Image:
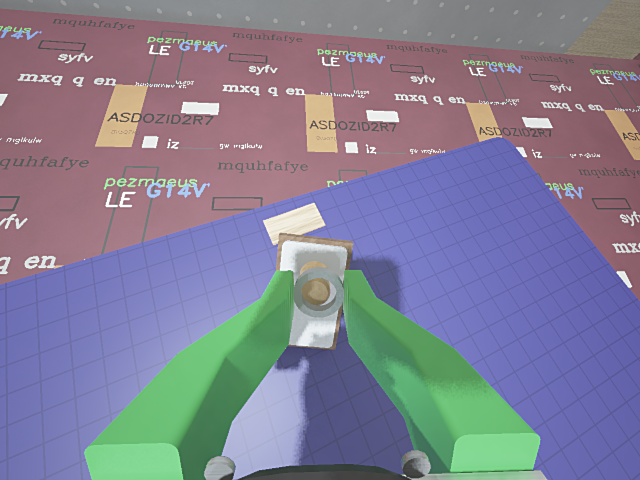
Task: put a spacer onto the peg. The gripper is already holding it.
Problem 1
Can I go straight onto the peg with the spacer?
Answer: No. Swing the spacer's tail end 3 degrees away from the camera, pivoting on its leading end. Move the spacer 2.7 mm left and 2.7 mm away from the camera. Then guide it straight on.
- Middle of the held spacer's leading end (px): (319, 289)
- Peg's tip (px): (313, 293)
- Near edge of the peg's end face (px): (314, 280)
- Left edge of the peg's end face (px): (299, 293)
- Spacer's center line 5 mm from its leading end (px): (318, 294)
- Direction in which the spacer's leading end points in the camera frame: [0.00, -0.25, 0.97]
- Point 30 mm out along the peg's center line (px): (312, 327)
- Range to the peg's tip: 15.4 cm
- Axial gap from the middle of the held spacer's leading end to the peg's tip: 1.0 mm
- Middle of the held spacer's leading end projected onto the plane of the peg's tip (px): (319, 288)
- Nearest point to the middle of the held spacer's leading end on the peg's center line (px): (313, 294)
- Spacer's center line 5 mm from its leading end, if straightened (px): (319, 294)
